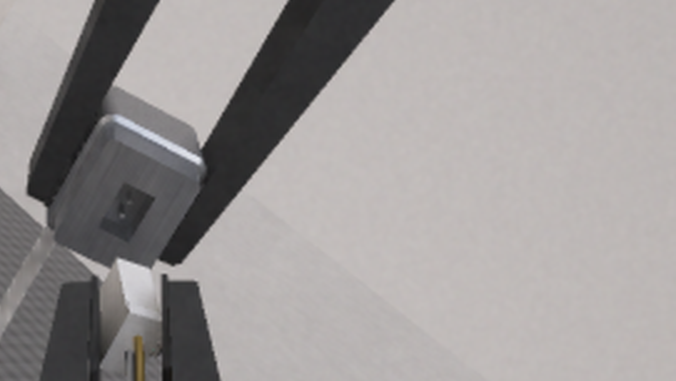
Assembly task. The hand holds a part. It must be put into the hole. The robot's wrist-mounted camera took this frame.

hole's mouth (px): [126, 213]
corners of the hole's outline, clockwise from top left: [124, 182], [155, 198], [128, 243], [97, 227]
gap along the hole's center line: 19 mm
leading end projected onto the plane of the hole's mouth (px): [117, 228]
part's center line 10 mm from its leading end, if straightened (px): [122, 318]
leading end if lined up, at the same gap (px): [130, 267]
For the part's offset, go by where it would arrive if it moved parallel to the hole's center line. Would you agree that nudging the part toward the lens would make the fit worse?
No
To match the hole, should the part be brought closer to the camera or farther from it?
Closer
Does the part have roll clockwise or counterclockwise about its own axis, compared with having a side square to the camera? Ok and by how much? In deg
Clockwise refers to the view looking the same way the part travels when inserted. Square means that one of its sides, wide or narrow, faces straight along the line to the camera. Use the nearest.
34.6° clockwise
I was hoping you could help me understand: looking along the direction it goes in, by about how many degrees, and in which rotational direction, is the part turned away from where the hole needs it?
4.6° counterclockwise
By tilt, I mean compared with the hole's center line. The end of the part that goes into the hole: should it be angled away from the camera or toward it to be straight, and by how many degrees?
Away from the camera, 8.6°
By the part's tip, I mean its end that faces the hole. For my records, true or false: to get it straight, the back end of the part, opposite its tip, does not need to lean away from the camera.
True
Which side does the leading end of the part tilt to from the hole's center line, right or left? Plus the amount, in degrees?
4.6° left
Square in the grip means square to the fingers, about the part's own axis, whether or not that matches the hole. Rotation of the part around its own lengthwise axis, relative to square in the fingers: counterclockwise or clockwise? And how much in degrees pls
26.5° clockwise
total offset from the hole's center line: 3 mm
